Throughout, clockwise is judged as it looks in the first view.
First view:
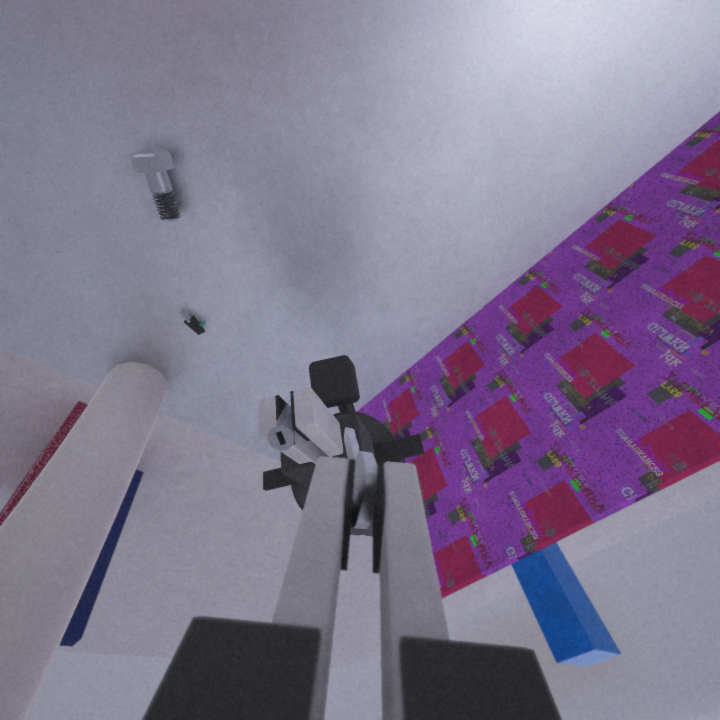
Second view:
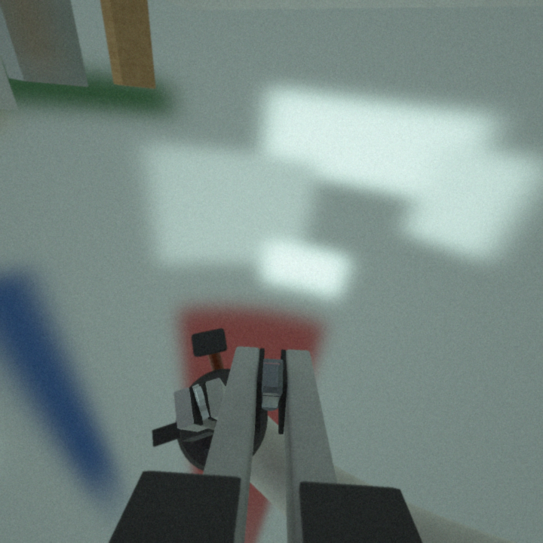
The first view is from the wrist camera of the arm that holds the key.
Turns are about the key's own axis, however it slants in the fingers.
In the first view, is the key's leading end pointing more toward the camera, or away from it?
Away
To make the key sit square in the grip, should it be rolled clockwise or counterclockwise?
Counterclockwise
